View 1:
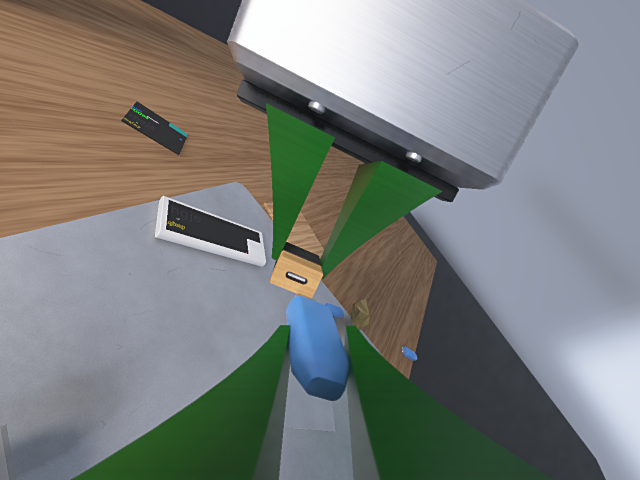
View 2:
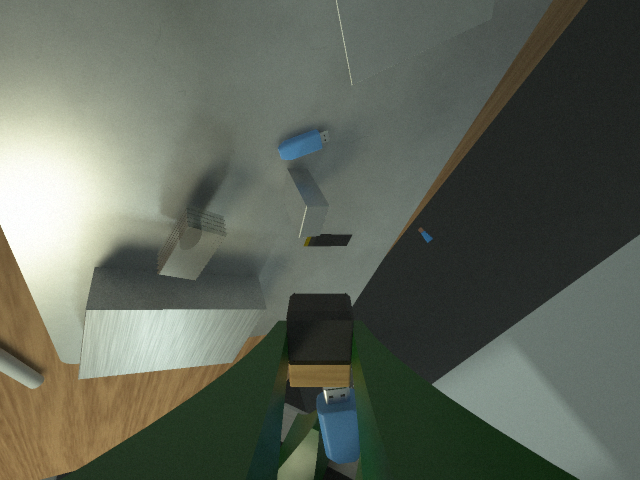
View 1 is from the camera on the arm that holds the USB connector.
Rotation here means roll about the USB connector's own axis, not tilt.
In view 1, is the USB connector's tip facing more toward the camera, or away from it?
away
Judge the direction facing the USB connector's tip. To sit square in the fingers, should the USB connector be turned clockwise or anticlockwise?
clockwise
